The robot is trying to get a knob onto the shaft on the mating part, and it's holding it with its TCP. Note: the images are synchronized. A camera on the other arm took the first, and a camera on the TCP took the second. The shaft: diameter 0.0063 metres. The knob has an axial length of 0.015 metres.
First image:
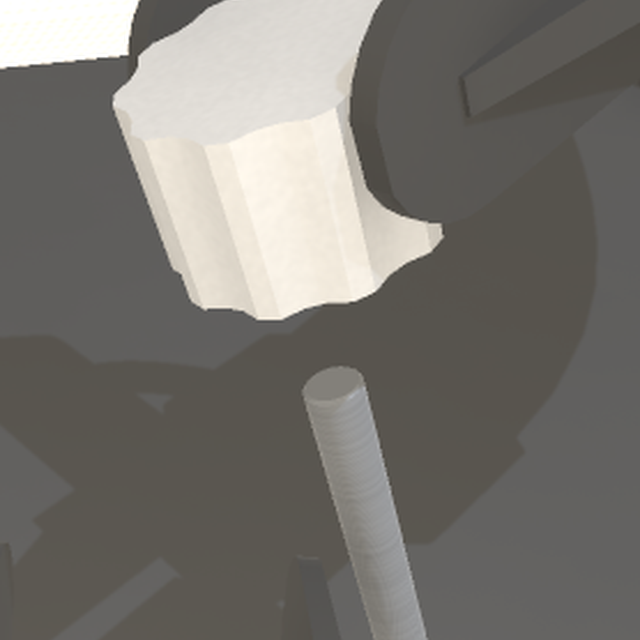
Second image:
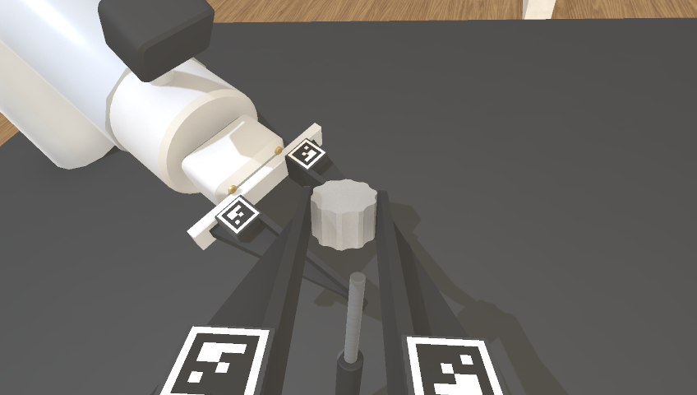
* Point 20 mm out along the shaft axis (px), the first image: (285, 208)
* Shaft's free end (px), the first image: (332, 383)
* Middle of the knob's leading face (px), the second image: (344, 230)
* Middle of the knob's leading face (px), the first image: (309, 227)
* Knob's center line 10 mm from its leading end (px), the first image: (281, 119)
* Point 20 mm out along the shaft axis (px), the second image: (361, 238)
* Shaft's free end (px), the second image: (357, 276)
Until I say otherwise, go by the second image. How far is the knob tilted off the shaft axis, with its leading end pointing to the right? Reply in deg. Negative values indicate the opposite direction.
+3
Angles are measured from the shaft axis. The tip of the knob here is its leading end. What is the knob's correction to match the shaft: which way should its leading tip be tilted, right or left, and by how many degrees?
Left, 3 degrees
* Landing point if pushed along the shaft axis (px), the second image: (341, 270)
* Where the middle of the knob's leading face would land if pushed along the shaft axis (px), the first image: (358, 420)
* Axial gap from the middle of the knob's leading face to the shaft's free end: 21.3 mm
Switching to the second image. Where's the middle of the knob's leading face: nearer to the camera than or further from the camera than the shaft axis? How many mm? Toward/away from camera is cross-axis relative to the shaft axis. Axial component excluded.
2.7 mm further
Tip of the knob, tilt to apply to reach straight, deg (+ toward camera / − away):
-2°
